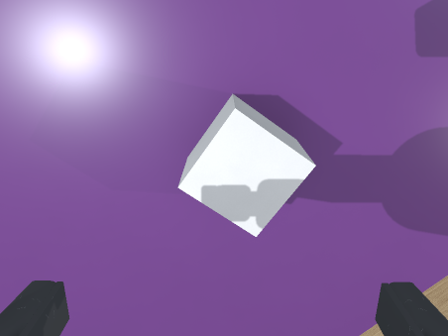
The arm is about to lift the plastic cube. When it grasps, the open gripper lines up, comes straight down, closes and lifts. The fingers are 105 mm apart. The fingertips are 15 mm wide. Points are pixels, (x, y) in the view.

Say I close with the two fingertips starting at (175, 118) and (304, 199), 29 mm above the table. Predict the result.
It's held firmly, and lifts cleanly.
